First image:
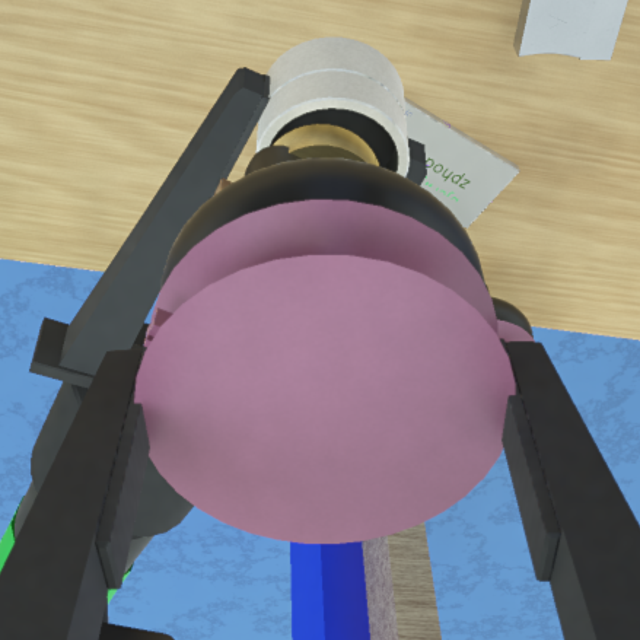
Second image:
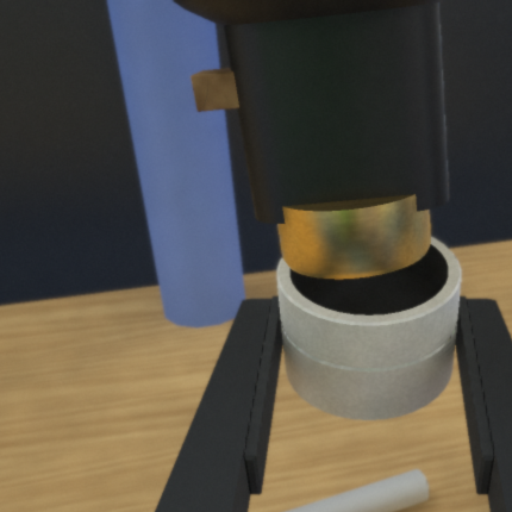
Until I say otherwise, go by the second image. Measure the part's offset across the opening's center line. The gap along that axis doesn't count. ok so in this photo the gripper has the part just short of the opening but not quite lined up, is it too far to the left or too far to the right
too far to the left
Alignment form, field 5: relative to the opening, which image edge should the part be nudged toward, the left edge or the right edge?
Right edge
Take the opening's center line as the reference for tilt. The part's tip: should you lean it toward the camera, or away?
away
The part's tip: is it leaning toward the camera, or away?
toward
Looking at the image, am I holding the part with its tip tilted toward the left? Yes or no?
No
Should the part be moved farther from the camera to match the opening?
Yes
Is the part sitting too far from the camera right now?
No
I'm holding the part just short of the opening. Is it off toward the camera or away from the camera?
It's off toward the camera.
